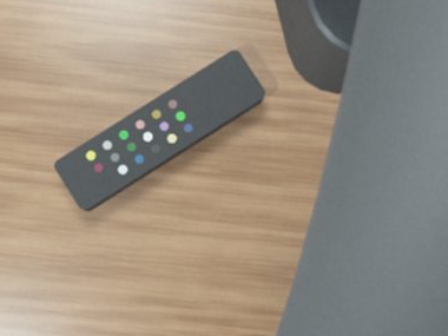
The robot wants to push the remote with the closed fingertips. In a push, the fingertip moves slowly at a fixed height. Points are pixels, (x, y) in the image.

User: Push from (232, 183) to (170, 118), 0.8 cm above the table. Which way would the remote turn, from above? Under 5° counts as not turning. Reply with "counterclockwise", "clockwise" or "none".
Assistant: counterclockwise
